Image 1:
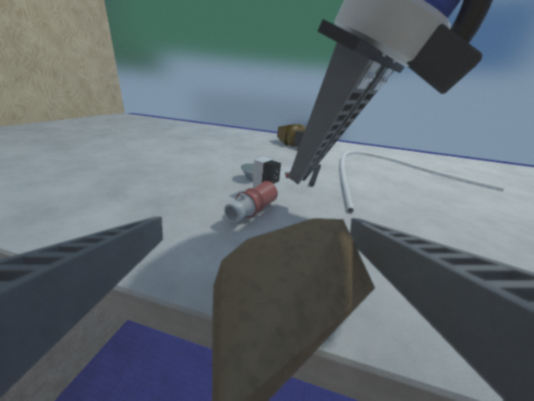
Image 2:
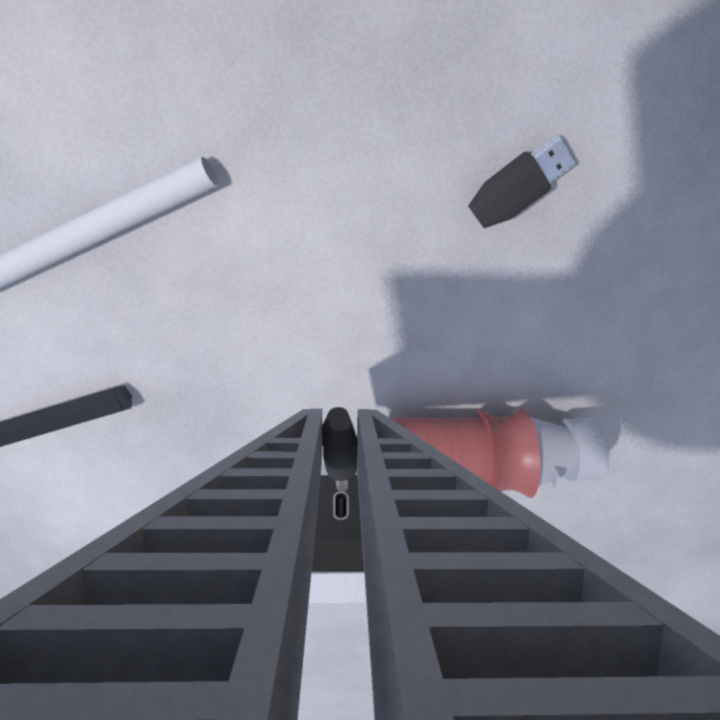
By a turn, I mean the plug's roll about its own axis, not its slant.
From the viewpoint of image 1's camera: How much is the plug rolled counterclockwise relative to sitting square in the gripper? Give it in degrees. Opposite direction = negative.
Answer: 14
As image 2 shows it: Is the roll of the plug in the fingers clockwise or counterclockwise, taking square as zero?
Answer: Counterclockwise
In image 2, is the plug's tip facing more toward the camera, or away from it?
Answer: Away
